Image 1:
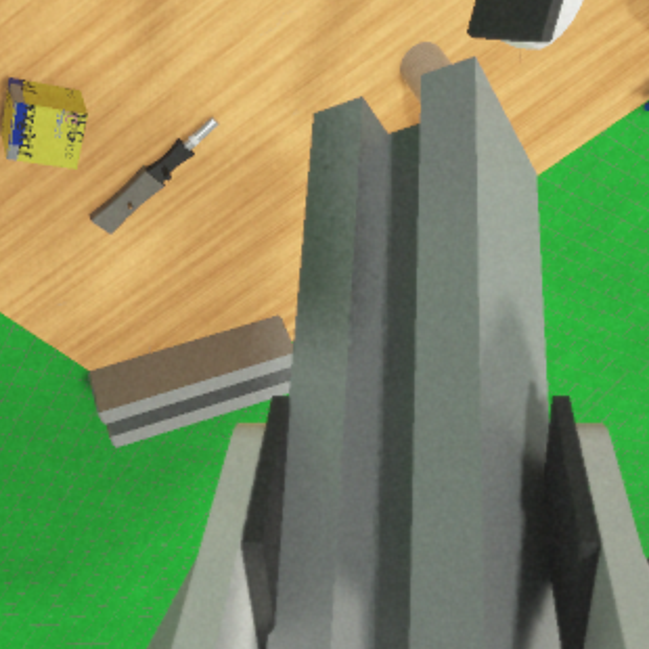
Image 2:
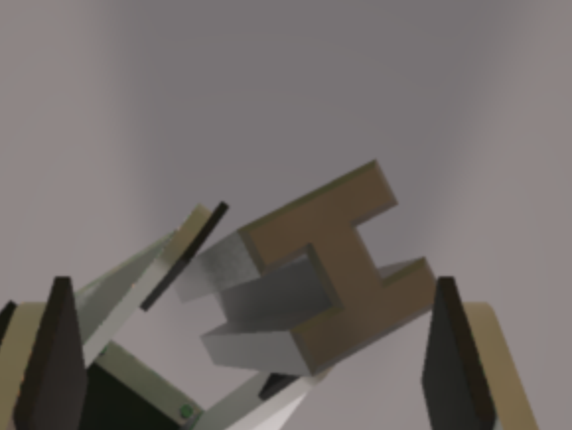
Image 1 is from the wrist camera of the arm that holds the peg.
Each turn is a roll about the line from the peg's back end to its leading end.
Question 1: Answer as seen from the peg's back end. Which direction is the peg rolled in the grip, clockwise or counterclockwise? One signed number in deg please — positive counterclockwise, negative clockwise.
25
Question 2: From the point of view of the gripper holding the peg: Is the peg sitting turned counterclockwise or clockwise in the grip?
counterclockwise
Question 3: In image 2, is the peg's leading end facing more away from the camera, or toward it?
toward
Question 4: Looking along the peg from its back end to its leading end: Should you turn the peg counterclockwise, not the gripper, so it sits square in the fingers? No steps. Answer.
no
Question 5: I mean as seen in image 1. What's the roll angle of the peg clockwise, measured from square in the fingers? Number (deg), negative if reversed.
-25
